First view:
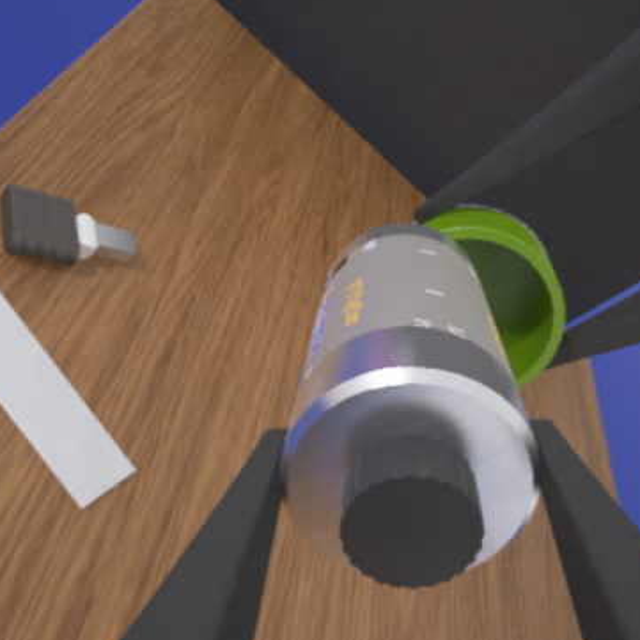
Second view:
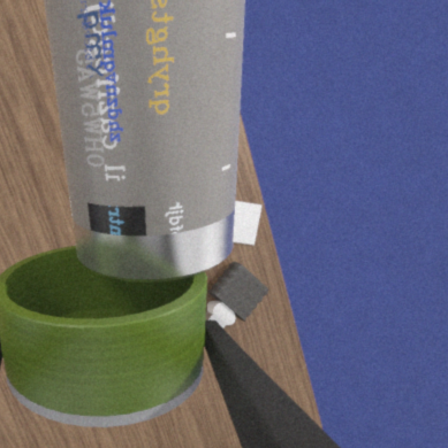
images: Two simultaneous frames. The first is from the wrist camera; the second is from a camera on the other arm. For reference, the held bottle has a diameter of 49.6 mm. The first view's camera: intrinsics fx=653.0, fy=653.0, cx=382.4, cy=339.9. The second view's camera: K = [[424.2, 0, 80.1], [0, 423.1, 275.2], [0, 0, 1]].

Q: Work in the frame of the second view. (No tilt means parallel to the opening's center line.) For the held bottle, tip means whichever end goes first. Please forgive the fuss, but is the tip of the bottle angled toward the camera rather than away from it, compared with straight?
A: No

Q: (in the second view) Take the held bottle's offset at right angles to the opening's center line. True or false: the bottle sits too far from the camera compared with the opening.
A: True

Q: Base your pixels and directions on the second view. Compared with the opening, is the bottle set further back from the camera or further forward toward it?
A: Further back

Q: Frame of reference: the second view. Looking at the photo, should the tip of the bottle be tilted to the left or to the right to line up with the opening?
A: To the left.

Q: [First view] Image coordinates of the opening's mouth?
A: [466, 321]

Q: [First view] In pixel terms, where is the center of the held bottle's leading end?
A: [402, 296]

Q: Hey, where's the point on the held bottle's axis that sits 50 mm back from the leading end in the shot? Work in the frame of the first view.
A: [405, 368]

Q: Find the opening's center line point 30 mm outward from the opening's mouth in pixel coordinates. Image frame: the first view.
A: [468, 362]

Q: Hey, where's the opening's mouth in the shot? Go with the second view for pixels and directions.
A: [97, 274]

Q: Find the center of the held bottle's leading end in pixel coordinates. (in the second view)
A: [152, 249]

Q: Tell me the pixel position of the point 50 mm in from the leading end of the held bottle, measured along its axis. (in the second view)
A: [145, 83]

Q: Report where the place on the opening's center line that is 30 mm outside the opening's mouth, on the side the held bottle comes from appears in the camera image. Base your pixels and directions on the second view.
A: [91, 173]

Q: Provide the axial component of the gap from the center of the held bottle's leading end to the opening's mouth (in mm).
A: 2.1 mm

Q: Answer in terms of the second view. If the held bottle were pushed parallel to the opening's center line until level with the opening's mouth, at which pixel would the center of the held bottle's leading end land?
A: [152, 255]

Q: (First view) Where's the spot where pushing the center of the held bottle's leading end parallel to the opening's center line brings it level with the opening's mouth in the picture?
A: [402, 293]

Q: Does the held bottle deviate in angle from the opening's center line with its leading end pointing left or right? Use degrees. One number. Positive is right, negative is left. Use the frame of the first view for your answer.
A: -5

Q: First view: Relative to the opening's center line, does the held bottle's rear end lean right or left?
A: Right
